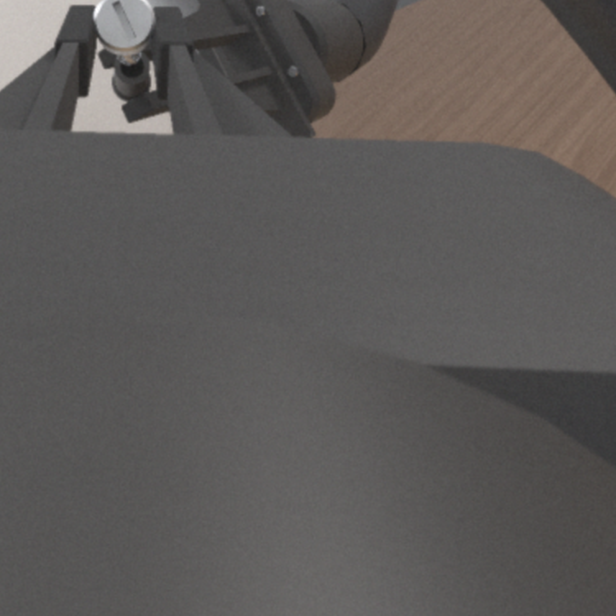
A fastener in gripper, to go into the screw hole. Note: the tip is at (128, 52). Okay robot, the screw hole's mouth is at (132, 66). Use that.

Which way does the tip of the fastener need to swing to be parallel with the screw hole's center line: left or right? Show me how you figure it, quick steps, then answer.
Tip at (128, 52)
30 mm back along its center line: (125, 30)
If it were straight, that would be at (129, 25)
The difference has a component of 3.8 px left
At about 3.8 px/mm, that's 3.8 / 3.8 = 1.0 mm
Its tail end leans asin(1.0 / 30) = 2° that way, so its tip points right
Answer: left

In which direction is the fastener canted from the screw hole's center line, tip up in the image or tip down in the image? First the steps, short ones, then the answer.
Tip at (128, 52)
30 mm back along its center line: (125, 30)
If it were straight, that would be at (129, 25)
The difference has a component of 4.9 px down in the image
At about 3.66 px/mm, that's 4.9 / 3.66 = 1.3 mm
Its tail end leans asin(1.3 / 30) = 2° that way, so its tip points up in the image
Answer: up

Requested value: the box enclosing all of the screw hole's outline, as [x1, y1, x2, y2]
[120, 54, 144, 78]

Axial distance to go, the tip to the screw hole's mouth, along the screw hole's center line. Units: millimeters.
Can't tell exactly when looking along the axis: about 7 to 28 mm. A side view would settle it.

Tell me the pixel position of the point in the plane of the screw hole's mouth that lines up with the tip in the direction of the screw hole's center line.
(128, 65)

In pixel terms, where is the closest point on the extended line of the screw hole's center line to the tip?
(132, 54)
